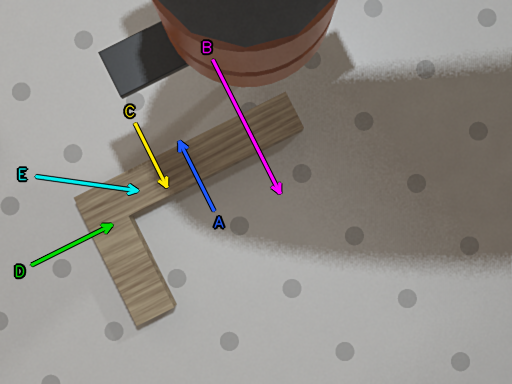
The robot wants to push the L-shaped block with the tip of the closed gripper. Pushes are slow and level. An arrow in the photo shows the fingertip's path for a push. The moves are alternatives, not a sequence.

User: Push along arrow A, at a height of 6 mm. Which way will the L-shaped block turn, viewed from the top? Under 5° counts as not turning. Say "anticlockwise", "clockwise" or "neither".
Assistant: anticlockwise

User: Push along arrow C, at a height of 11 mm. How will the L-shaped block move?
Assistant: It slides along with almost no turn.

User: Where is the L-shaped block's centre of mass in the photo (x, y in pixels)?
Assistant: (173, 195)

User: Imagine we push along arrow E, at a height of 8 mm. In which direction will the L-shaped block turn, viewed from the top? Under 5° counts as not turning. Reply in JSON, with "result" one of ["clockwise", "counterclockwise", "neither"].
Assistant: {"result": "counterclockwise"}
